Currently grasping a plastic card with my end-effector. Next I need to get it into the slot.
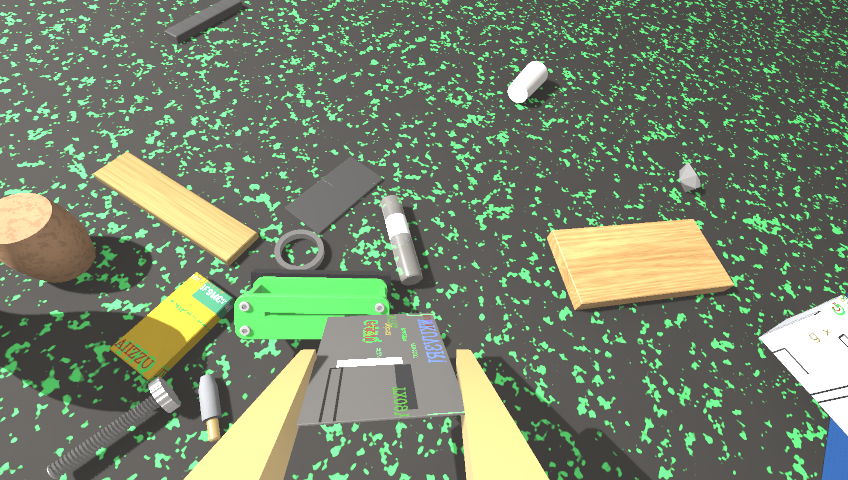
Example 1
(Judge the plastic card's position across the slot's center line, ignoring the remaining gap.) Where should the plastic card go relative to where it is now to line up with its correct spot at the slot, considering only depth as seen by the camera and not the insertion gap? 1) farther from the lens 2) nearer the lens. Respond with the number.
1

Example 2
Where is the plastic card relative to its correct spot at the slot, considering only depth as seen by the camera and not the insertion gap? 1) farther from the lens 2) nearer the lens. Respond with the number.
2

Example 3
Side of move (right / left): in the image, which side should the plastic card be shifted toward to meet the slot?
Left

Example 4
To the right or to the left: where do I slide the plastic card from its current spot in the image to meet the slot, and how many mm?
To the left, 32 mm

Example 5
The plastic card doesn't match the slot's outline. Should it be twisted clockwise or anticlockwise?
clockwise

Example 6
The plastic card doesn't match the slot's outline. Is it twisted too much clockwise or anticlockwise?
anticlockwise

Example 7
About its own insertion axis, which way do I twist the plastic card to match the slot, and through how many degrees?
Clockwise, through 3 degrees.

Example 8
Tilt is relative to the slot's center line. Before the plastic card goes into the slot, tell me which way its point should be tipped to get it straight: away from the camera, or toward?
Away

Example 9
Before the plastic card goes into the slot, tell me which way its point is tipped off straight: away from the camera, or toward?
Toward
